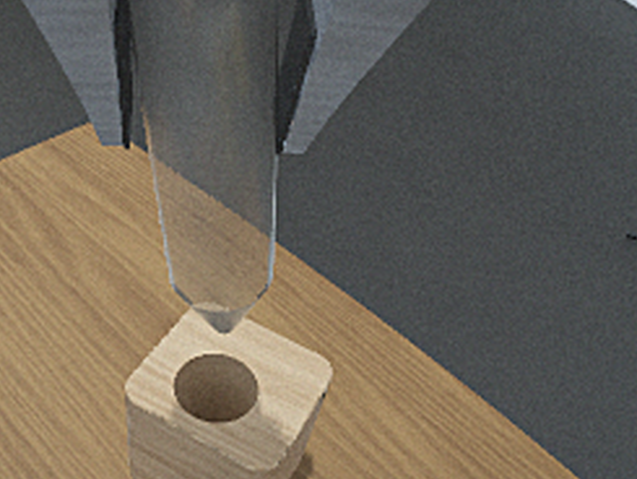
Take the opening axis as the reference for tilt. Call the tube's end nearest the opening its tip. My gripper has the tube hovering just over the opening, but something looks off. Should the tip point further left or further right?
Further left.

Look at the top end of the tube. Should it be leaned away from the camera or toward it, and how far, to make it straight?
Away from the camera, 6.6 degrees

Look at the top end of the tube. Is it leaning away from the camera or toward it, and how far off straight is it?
Toward the camera, 6.6 degrees

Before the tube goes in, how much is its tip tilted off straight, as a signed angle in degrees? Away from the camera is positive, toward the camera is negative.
+6.6°
